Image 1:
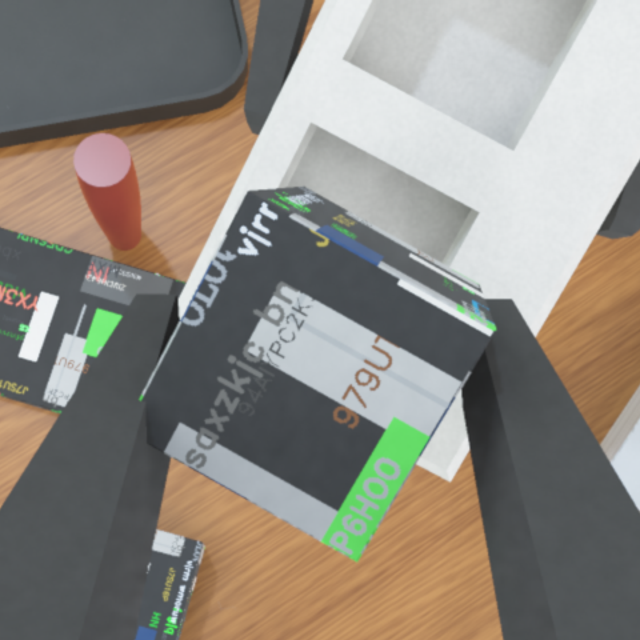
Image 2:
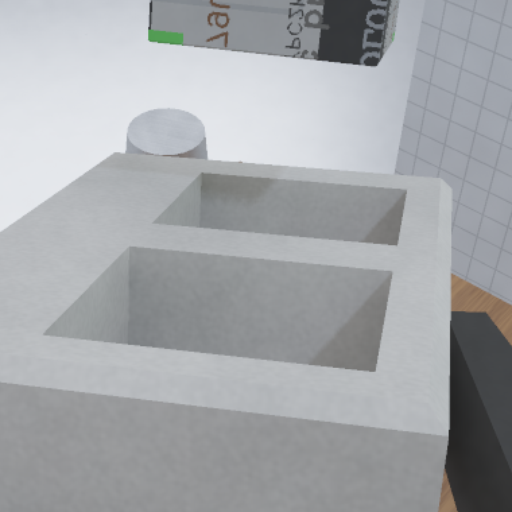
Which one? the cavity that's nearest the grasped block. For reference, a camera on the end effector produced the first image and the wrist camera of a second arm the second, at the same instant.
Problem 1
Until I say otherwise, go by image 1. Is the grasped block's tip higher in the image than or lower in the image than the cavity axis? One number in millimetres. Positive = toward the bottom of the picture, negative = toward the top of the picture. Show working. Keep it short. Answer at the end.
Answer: Tip at (343, 321), cavity at (350, 252)
Gap along the axis ≈ 19.7 mm
Pushed straight in, it lands at (349, 302)
Its miss has a component of 50.2 px toward the bottom of the picture
Scale that way ≈ 6.28 px/mm
Offset = 50.2 / 6.28 = 8.0 mm
Final answer: 8.0
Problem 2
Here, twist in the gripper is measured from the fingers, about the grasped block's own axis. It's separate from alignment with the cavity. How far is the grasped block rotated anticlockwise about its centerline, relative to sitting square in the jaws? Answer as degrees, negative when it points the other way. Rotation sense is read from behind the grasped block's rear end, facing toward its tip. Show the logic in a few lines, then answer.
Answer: Across its tip, its midline runs from (257, 273) to (429, 369)
Square in the fingers, that would run from (246, 319) to (442, 324)
So it's rolled about 28° clockwise
Final answer: -28
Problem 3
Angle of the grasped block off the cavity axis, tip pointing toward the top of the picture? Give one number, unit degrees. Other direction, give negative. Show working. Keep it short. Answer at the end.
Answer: Tip at (343, 321)
30 mm back along its center line: (321, 355)
If it were straight, that would be at (330, 362)
The difference has a component of 6.8 px toward the top of the picture
At about 8.48 px/mm, that's 6.8 / 8.48 = 0.8 mm
Its rear end leans asin(0.8 / 30) = 2° that way, so its tip points toward the bottom of the picture
Final answer: -2
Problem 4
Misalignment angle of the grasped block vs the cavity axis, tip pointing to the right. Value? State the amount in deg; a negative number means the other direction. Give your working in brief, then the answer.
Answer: Tip at (343, 321)
30 mm back along its center line: (321, 355)
If it were straight, that would be at (330, 362)
The difference has a component of 9.1 px to the left
At about 8.61 px/mm, that's 9.1 / 8.61 = 1.1 mm
Its rear end leans asin(1.1 / 30) = 2° that way, so its tip points to the right
Final answer: 2
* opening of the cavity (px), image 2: (288, 205)
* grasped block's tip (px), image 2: (279, 41)
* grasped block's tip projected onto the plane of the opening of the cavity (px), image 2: (269, 190)
